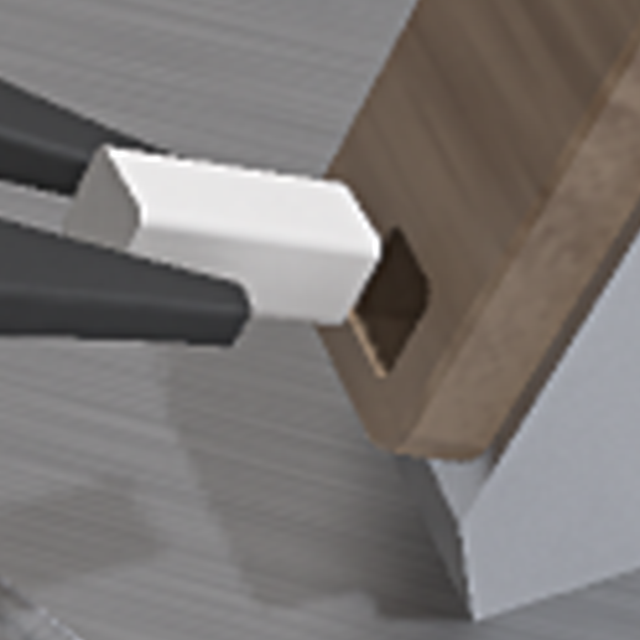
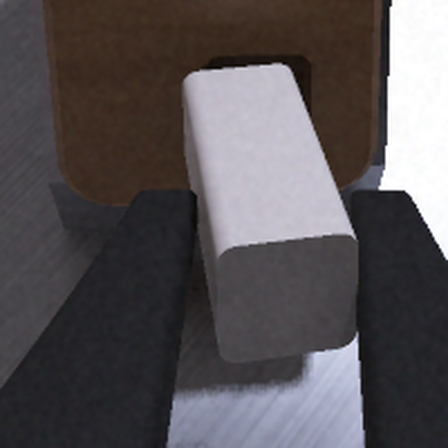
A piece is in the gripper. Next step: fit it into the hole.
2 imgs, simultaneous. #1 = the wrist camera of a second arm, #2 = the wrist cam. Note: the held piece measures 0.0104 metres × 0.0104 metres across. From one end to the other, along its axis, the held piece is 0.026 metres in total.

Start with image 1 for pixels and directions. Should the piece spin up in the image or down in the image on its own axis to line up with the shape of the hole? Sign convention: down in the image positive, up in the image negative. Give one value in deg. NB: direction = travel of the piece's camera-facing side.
0
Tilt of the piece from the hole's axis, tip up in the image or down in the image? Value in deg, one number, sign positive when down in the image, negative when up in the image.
-3
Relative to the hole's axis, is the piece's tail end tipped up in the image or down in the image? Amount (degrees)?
down, 3°
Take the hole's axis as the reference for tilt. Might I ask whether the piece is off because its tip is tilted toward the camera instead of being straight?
No
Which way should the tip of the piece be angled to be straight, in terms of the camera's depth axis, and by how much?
Toward the camera, 5°
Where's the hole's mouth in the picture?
[388, 301]
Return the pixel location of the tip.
[338, 255]
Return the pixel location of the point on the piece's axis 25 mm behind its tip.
[111, 223]
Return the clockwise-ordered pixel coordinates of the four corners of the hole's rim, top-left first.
[394, 222], [432, 294], [383, 379], [347, 307]
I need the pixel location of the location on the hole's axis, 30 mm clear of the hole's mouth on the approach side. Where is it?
[109, 246]
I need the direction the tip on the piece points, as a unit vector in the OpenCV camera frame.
[0.73, -0.04, 0.68]
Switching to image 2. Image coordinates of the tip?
[238, 116]
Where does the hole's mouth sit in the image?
[258, 106]
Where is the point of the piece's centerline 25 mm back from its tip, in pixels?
[285, 289]
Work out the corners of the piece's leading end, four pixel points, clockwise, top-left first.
[181, 72], [292, 62], [293, 157], [185, 169]
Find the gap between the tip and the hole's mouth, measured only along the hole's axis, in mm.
6.1 mm
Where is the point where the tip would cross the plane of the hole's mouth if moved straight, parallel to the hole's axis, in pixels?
[236, 84]
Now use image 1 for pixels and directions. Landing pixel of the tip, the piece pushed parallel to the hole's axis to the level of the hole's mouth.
[392, 266]
